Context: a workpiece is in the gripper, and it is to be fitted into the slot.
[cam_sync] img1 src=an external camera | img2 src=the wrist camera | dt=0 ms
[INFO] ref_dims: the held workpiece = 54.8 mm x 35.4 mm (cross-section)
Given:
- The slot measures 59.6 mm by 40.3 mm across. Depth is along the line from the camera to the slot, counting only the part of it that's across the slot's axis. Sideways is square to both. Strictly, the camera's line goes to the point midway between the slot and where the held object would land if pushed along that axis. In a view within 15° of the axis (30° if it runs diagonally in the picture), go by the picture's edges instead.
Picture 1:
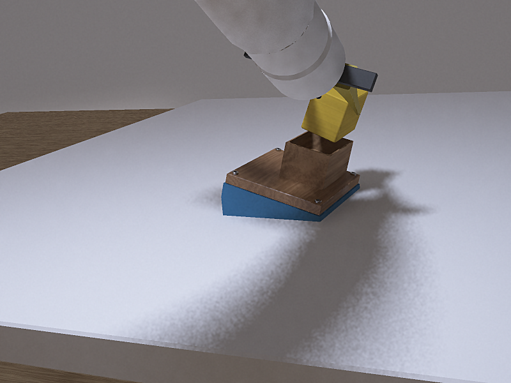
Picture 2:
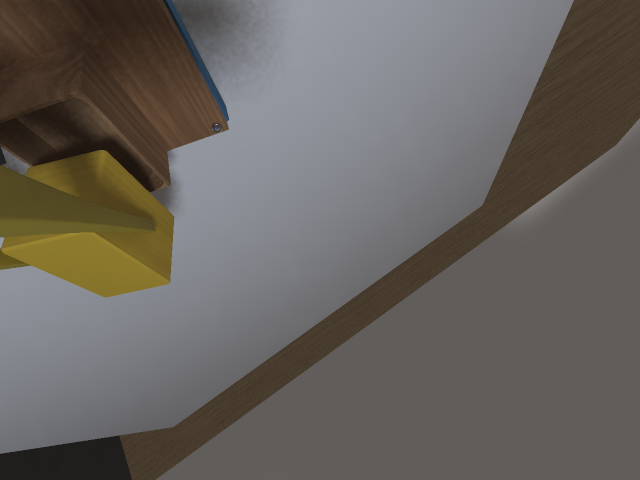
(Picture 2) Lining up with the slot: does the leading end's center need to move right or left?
Left

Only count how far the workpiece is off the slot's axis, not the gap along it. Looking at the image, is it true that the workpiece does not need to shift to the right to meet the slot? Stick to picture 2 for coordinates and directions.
Yes

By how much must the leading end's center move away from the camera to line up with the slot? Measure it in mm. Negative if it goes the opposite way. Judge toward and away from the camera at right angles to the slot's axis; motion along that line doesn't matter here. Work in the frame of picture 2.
-11

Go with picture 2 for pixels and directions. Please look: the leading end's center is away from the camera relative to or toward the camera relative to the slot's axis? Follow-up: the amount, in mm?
Away, 11 mm

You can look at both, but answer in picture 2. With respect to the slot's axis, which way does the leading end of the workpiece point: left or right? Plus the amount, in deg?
Right, 7°

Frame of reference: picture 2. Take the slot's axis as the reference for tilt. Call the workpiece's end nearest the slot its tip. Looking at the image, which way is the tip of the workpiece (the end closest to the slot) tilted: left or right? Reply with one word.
right
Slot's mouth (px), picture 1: [320, 141]
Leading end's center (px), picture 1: [328, 128]
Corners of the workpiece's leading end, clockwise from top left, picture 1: [301, 127], [322, 115], [353, 129], [334, 142]
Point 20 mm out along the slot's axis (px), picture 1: [325, 120]
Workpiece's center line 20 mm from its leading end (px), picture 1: [335, 109]
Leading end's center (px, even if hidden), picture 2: [111, 195]
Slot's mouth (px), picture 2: [89, 161]
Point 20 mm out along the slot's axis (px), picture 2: [88, 196]
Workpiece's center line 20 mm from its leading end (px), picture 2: [104, 230]
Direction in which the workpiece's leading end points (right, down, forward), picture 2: [-0.15, -0.86, 0.48]
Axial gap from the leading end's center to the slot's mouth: 9 mm
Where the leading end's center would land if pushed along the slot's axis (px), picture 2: [110, 180]
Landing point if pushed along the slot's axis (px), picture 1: [326, 138]

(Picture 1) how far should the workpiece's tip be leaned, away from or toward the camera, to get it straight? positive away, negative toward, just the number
-4°

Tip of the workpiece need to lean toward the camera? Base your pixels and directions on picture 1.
Yes
